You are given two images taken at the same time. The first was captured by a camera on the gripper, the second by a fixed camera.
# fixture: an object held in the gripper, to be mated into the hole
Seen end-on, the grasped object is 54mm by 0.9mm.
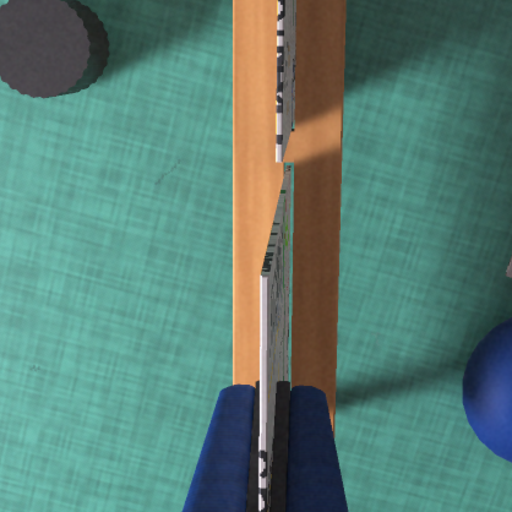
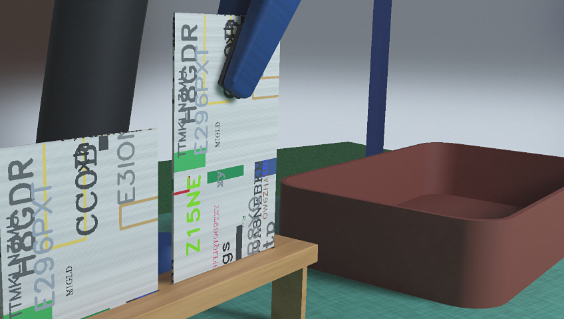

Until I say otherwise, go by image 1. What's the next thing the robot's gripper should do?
It's lined up and straight, so guide it straight in.
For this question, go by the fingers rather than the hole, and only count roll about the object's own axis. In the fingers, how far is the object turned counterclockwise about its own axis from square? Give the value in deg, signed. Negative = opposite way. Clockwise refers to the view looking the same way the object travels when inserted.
0
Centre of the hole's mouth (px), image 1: x=287, y=299
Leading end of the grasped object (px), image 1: x=287, y=299
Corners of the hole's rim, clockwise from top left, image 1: x=283, y=164, x=294, y=164, x=290, y=425, x=280, y=425
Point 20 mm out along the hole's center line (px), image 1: x=283, y=329
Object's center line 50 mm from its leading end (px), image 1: x=276, y=393
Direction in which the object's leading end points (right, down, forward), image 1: [0.00, -0.22, 0.98]
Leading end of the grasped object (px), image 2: x=226, y=263
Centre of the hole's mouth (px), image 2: x=226, y=264
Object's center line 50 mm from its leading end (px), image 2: x=229, y=122
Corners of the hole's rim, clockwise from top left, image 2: x=169, y=283, x=270, y=246, x=275, y=247, x=174, y=285
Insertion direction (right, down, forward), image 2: [-0.03, 0.98, 0.18]
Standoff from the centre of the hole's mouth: 0.2 mm
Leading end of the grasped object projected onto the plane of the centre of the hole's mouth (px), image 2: x=226, y=264
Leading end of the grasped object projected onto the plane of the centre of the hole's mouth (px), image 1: x=287, y=299
